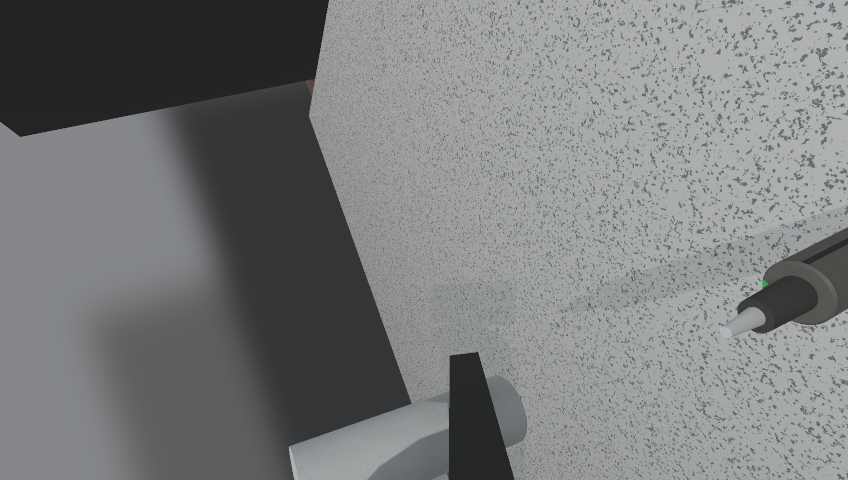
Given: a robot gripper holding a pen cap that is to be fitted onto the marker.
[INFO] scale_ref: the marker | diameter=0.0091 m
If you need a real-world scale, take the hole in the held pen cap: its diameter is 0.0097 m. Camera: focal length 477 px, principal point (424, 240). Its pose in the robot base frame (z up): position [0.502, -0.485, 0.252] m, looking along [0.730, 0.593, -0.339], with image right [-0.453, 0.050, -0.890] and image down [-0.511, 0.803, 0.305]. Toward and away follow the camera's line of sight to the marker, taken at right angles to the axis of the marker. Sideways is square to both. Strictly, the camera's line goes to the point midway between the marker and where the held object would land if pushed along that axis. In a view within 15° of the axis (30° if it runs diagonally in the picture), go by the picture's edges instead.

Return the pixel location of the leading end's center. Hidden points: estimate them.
(507, 407)

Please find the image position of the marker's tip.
(725, 332)

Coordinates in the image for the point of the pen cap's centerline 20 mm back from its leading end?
(414, 443)

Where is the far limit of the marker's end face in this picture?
(721, 334)

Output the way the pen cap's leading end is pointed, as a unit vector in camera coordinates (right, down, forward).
[0.90, -0.18, 0.40]

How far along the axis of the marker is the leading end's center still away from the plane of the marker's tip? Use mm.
51.9 mm

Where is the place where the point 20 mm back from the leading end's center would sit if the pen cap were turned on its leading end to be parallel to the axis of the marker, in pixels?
(415, 454)

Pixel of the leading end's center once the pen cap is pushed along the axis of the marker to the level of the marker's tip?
(693, 312)

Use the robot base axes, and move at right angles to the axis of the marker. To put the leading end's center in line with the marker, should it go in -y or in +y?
-y

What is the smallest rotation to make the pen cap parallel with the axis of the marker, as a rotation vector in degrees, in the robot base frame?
[-8, -2, 0]

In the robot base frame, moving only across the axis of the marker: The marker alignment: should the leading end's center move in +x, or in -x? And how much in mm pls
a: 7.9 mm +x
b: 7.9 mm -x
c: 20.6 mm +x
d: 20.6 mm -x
b

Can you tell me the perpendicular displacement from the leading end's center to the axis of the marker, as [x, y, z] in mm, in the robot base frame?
[-7.9, -0.8, 0.0]

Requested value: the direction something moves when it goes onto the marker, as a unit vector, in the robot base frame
[0.00, 0.00, -1.00]

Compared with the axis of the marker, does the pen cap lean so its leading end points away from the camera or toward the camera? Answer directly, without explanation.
Away

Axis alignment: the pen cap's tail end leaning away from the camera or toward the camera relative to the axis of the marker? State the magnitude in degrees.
Toward, 6°

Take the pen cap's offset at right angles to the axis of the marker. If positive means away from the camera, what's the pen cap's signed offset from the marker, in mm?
+4.2 mm

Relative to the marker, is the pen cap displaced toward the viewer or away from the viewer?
Away from the viewer

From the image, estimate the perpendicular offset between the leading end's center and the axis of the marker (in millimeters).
8.0 mm
